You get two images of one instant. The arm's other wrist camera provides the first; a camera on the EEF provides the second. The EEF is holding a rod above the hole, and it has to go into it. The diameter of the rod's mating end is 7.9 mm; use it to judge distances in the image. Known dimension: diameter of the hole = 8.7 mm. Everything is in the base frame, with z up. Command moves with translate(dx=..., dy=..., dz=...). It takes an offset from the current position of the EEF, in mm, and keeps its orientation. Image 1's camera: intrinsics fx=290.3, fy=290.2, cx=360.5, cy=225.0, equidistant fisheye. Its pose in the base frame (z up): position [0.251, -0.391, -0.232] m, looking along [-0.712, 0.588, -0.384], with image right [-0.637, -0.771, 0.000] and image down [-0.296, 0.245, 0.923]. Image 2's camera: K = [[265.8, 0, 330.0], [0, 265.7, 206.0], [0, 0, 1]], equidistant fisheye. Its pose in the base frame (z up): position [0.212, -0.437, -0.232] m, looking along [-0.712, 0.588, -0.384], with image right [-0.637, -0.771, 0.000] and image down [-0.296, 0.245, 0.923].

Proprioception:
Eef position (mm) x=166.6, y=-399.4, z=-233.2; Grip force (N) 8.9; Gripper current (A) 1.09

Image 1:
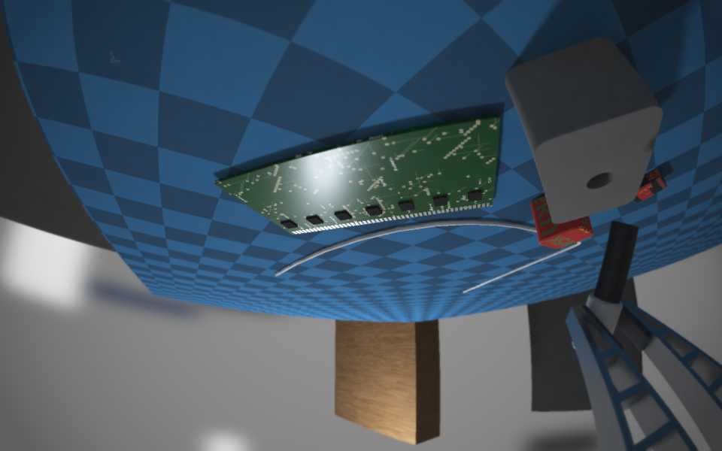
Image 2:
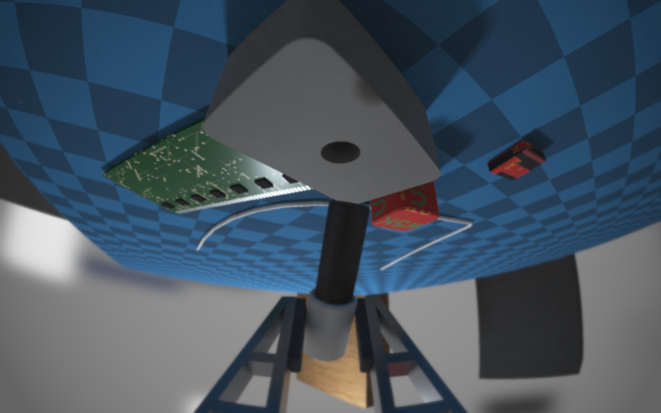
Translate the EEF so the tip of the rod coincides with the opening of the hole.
translate(dx=-1.1, dy=2.7, dz=-13.3)
